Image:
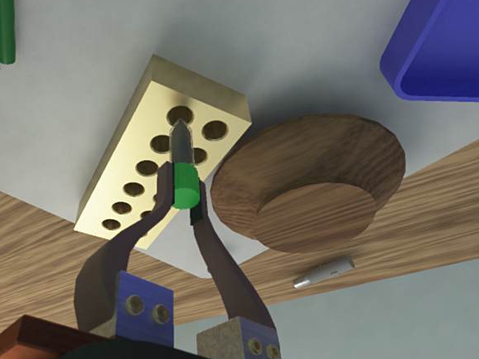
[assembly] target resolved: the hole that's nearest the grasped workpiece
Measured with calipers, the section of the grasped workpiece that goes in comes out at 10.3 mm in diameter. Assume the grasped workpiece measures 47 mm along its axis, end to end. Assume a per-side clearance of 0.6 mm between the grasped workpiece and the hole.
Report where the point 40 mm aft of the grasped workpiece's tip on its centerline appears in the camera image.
[182, 184]

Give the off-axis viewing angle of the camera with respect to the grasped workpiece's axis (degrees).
38°

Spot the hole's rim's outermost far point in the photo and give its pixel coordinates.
[180, 126]

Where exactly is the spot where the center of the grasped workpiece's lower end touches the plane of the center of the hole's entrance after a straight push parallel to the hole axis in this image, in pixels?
[180, 117]

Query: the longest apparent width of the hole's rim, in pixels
25 px

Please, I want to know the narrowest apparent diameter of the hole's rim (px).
20 px

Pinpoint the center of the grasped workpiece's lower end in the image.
[180, 120]

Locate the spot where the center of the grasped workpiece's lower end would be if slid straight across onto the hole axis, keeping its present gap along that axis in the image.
[180, 120]

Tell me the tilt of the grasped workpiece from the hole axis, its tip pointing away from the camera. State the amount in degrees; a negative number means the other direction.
0

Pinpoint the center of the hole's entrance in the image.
[180, 117]
